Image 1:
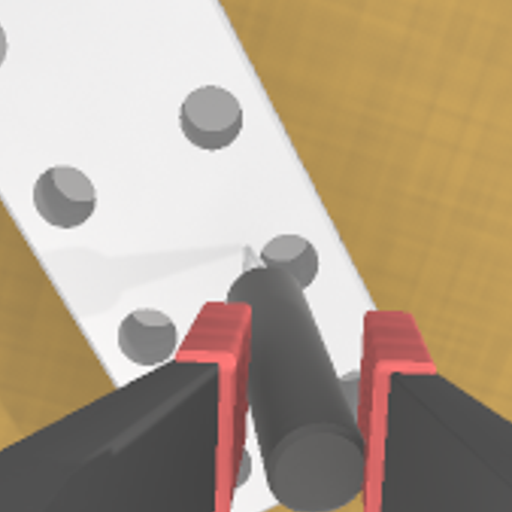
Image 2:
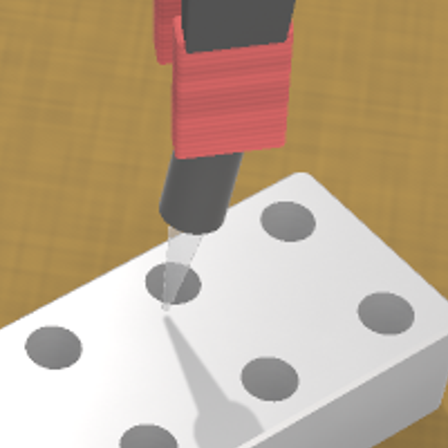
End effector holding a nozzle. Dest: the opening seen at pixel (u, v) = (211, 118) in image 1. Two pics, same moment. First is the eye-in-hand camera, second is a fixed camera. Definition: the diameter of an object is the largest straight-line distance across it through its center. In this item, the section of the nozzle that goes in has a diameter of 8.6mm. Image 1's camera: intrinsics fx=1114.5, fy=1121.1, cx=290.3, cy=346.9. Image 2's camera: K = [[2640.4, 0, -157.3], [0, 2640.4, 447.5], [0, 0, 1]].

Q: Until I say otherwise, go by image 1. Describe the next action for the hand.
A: Tilt the nozzle's back end 5.1° left and 6.8° up in the image, pivoting on its leading end. Shift the nozzle 7.0 mm left and 26.4 mm up in the image. Then slide it straight in.

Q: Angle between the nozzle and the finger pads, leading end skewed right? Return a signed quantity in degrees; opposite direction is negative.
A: -10.4
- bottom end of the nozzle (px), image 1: (247, 249)
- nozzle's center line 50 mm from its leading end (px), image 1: (281, 353)
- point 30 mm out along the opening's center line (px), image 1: (209, 139)
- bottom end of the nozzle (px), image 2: (165, 308)
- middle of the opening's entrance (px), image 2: (53, 347)
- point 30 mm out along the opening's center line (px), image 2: (63, 256)
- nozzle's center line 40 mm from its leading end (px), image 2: (202, 172)
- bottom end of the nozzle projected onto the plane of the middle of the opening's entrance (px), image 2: (164, 313)
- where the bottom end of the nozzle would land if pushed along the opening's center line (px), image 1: (247, 247)

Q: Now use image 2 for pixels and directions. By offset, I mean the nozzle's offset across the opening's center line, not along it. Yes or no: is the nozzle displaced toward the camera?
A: No

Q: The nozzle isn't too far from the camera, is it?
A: Yes, it is.
